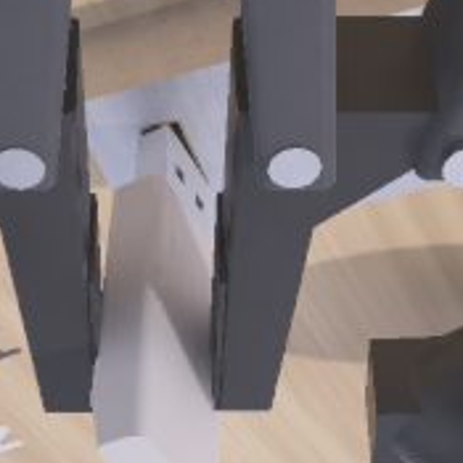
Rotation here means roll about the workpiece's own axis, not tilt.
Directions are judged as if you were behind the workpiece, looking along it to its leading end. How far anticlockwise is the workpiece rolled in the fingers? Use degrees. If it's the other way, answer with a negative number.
+29

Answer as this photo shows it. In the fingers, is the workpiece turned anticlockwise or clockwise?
anticlockwise

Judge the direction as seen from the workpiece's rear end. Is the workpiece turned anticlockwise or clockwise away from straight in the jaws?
anticlockwise
